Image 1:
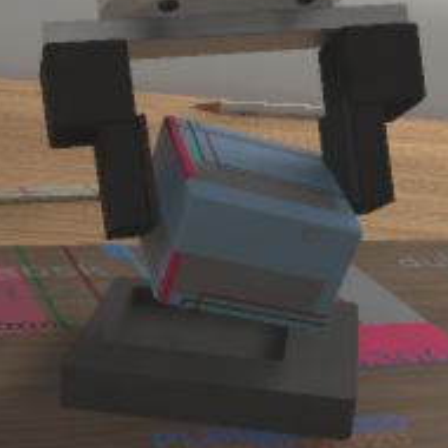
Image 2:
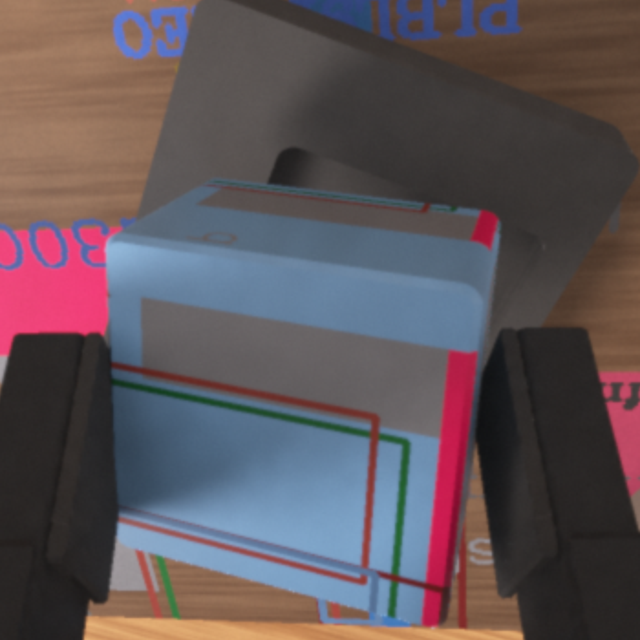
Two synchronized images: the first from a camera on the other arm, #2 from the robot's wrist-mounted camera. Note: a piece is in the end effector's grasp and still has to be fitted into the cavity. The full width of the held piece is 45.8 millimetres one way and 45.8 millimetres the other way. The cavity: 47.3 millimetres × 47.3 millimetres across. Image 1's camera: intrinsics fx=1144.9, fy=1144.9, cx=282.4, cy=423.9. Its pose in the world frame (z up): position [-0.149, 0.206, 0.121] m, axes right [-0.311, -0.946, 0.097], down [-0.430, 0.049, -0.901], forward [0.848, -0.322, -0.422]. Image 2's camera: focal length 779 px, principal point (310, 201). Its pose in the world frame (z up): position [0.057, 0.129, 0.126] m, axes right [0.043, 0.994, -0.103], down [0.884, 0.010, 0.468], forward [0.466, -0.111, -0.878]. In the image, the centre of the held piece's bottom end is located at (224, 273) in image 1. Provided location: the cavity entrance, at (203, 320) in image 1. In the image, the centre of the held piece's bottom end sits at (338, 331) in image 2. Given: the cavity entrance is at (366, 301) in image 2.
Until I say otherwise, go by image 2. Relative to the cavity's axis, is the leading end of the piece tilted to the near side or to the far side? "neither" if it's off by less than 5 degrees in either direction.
far side

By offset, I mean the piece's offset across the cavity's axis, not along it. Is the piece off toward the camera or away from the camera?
toward the camera

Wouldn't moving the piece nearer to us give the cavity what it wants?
No

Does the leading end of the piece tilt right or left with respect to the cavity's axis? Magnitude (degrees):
12 degrees right

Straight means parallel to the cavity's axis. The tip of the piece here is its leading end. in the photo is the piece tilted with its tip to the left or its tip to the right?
right

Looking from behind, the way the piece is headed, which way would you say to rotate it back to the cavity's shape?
Clockwise.

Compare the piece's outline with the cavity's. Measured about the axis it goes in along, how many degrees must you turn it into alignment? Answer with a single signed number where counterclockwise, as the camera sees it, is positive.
-19 degrees
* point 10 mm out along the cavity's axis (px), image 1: (206, 286)
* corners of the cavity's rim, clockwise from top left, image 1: (134, 284), (293, 303), (283, 362), (100, 341)
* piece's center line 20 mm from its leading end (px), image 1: (248, 207)
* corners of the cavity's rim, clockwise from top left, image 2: (282, 141), (551, 240), (435, 433), (204, 354)
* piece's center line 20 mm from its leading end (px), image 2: (300, 392)
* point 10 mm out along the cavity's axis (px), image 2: (363, 336)
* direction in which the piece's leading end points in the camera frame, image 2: [0.29, -0.26, 0.92]
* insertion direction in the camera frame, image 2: [0.10, -0.47, 0.88]
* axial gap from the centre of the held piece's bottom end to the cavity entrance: 15.2 mm
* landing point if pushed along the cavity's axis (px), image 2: (345, 278)
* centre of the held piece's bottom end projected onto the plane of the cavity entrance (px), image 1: (220, 326)
